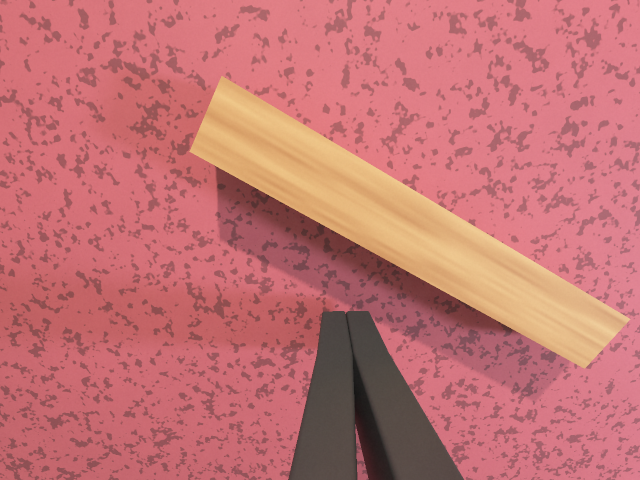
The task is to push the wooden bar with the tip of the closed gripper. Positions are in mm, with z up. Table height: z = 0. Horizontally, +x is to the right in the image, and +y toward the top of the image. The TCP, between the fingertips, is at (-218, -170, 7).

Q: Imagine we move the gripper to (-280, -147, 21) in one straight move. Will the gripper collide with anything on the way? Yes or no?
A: No

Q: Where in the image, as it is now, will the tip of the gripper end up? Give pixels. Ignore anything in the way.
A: (165, 300)

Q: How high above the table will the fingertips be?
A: 21 mm

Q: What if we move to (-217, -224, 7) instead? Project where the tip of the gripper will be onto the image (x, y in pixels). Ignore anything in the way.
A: (346, 441)

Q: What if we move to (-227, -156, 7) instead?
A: (323, 303)

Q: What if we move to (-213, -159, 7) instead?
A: (358, 311)
